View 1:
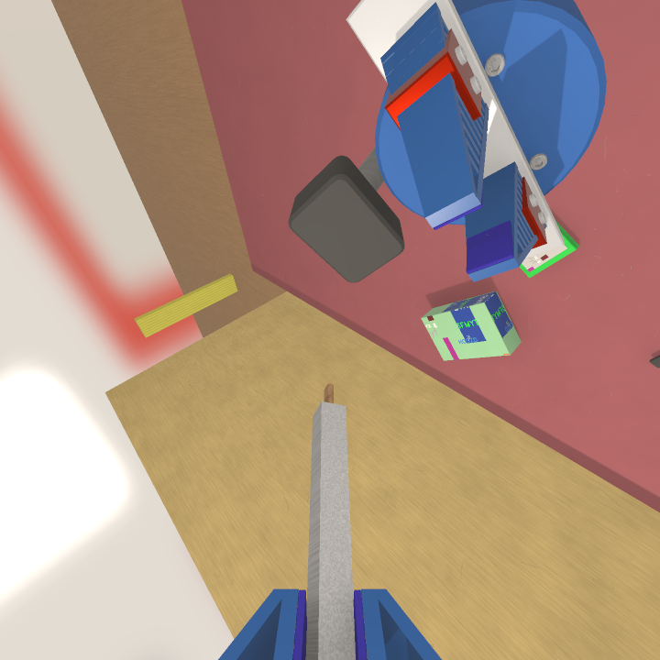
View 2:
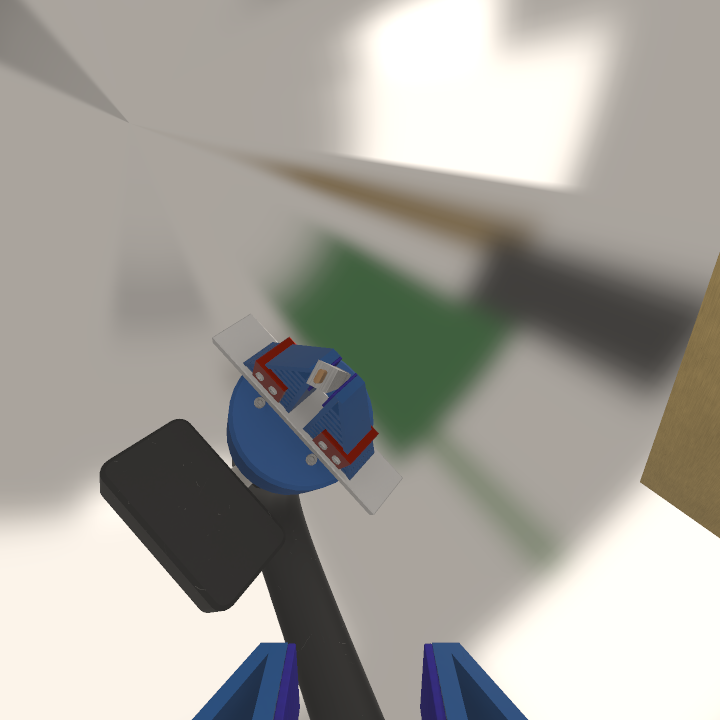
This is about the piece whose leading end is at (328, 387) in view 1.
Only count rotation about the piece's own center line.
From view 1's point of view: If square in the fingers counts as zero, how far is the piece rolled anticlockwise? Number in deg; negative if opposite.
-19

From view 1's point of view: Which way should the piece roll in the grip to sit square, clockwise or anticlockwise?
anticlockwise

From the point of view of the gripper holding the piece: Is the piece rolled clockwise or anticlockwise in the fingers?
clockwise

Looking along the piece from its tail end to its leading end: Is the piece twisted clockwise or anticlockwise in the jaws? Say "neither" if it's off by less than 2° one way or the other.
clockwise
